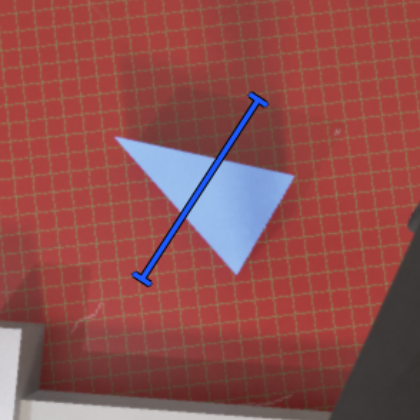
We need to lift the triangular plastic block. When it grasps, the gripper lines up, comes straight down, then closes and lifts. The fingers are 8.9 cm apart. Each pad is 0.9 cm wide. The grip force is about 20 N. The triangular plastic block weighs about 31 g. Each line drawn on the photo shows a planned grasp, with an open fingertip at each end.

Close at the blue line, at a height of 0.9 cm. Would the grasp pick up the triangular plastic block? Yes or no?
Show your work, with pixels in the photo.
Open fingertips: (142, 278) and (258, 99)
Way in: clear.
The fingers overlap it by 1.3 cm from their tips.
Width at the pads: 2.6 cm
Once gripped, the pads press on it about 20° from head-on.
Weight: about 31 g
Center of mass: (216, 200), 0.8 cm horizontally from the middle of where it's gripped
The pads can hold that.
Answer: Yes
